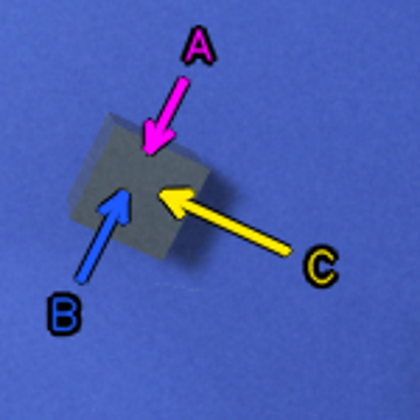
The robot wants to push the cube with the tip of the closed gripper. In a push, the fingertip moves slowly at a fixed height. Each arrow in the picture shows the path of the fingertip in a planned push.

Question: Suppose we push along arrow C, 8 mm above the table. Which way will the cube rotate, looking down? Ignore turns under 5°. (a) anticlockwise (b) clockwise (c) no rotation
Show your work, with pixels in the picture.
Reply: The push goes from (286, 251) to (164, 194).
In the picture, it goes mostly left.
The center of mass is at (134, 183). Projected to the push's height, it's at (132, 178).
The push's line passes through the center of mass.
Pushing left, through the center of mass, slides it with almost no turn.
Answer: c
